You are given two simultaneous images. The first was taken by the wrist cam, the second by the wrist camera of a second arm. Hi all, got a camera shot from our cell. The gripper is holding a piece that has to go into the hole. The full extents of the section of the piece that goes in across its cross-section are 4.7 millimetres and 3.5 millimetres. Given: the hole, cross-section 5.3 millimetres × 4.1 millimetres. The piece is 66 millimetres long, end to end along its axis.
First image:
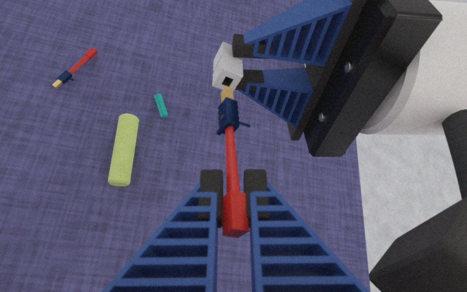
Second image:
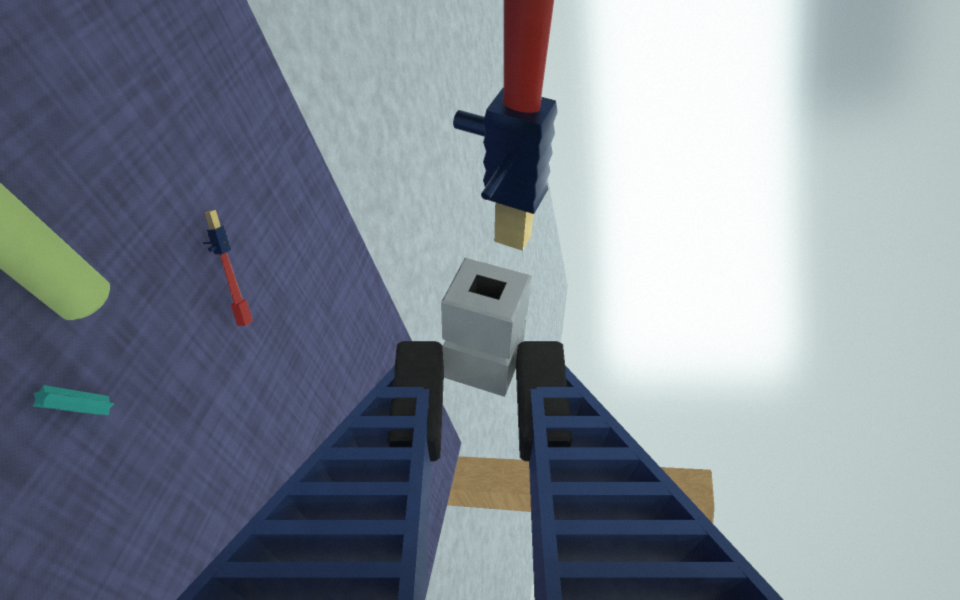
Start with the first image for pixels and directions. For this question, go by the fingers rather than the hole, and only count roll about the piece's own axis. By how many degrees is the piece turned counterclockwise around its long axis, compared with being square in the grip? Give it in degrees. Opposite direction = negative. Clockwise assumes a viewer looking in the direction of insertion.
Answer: -31
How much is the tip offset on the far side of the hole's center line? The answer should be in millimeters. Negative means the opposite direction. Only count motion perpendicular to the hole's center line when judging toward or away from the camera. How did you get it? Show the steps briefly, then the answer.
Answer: The first image: tip at (226, 90), hole at (227, 81)
The second image: tip at (512, 239), hole at (487, 286)
Let g be the gap along the axis, d the offset away from the first image's camera, and s the offset to the right in the first image
s ≈ -0.3 mm
In the first image it looks 3.8 mm out along the axis: 0.64 g + 0.77 d = 3.8
In the second image it looks 3.4 mm across the axis (right is positive): -0.99 d + 0.14 s = 3.4
Solving: g = 10.1 mm, d = -3.5 mm
Answer: -3.5
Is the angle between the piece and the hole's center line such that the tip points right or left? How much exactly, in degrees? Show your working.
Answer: Tip at (226, 90)
50 mm back along its center line: (232, 188)
If it were straight, that would be at (225, 186)
The difference has a component of 7.1 px right
At about 2.85 px/mm, that's 7.1 / 2.85 = 2.5 mm
Its back end leans asin(2.5 / 50) = 3° that way, so its tip points left
Answer: left, 3°
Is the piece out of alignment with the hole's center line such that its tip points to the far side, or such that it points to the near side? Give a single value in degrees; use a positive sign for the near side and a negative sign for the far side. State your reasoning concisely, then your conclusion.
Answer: If it were straight, the piece would be seen about 41° from end-on
It's seen about 43° from end-on
Its back end leans 43 - 41 = 2° to the far side, so its tip points to the near side
Answer: 2
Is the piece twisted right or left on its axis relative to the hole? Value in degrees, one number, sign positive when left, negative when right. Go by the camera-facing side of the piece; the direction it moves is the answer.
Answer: -5
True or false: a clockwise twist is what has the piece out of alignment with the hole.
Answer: True
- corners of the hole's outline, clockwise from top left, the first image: (225, 76), (233, 79), (228, 87), (221, 84)
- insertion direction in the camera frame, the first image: [-0.01, -0.79, 0.61]
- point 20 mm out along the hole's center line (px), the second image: (492, 189)
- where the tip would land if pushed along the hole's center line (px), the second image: (508, 284)
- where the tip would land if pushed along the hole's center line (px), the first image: (226, 75)
